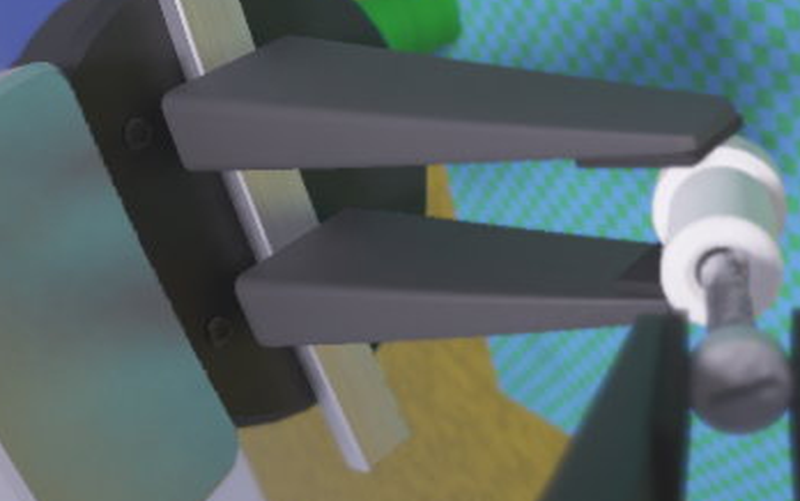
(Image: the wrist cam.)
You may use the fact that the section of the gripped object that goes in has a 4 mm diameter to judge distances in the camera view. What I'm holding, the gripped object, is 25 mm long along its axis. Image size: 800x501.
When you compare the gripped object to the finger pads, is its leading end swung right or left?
Left
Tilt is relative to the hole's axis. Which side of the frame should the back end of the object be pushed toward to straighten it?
Left
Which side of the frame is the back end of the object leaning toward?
Right
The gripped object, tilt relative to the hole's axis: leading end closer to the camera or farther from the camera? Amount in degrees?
3° farther
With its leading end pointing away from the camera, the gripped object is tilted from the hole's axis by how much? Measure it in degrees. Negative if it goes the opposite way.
3
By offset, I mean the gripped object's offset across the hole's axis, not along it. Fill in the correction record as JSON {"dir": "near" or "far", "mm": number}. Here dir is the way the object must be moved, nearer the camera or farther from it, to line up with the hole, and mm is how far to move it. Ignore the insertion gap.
{"dir": "far", "mm": 1.4}
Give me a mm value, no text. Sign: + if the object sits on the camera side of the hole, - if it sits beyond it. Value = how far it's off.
1.4
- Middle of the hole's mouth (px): (722, 275)
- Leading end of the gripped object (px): (723, 273)
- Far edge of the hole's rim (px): (723, 301)
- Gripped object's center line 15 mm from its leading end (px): (732, 336)
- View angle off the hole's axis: 23°
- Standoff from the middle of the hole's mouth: 2.7 mm
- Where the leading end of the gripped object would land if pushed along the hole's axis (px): (723, 261)
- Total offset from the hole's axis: 1.4 mm
